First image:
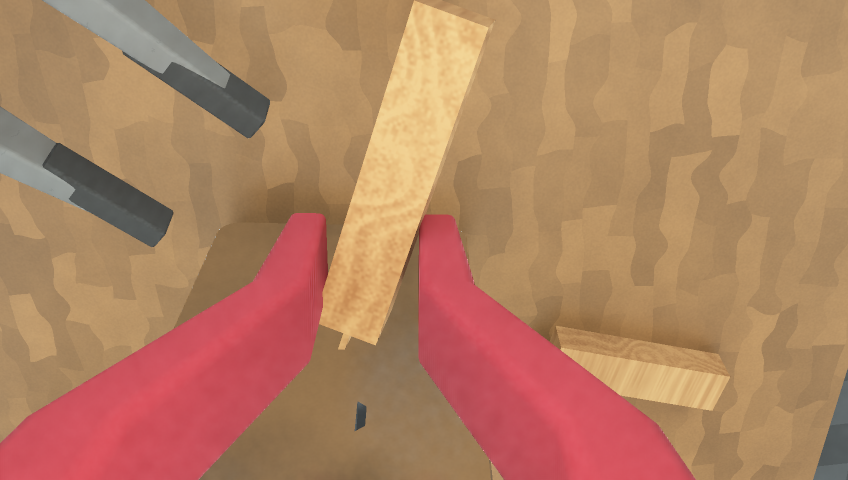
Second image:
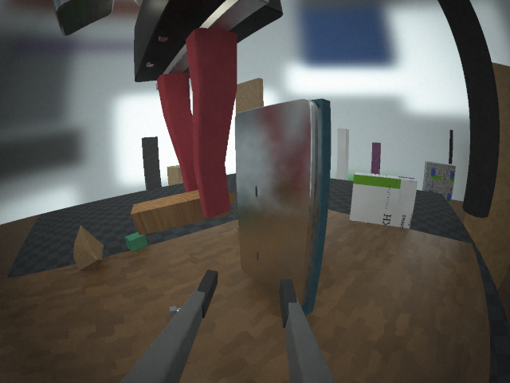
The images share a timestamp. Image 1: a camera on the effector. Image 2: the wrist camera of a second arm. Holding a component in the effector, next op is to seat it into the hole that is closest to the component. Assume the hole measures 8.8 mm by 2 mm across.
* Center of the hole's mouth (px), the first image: (360, 416)
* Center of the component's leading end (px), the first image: (345, 342)
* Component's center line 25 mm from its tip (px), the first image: (384, 226)
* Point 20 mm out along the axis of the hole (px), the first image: (359, 336)
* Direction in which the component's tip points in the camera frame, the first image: [-0.31, 0.87, 0.38]
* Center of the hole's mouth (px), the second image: (256, 191)
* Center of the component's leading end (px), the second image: (235, 196)
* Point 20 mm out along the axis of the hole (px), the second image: (231, 196)
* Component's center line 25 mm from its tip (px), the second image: (196, 205)
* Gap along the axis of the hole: 18.6 mm
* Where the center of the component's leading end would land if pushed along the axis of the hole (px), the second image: (258, 192)
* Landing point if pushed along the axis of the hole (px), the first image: (347, 415)
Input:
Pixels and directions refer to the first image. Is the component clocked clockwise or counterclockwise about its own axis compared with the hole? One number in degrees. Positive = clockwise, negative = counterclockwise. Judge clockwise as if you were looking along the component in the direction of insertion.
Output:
10.8
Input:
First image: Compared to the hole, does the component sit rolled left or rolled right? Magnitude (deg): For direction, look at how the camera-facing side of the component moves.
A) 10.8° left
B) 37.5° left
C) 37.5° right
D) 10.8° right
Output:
A
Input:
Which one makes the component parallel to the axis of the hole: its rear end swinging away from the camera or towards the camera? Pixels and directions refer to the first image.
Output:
Towards
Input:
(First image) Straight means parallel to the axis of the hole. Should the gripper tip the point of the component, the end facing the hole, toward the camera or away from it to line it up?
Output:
Away from it
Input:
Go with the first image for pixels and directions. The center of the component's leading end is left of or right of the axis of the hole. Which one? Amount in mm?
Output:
2.7 mm left
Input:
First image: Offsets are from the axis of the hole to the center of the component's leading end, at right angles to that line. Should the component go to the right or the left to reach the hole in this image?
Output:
The right
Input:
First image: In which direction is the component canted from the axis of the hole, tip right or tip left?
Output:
Left
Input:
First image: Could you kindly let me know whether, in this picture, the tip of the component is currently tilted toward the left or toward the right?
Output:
The tip is tilted toward the left.
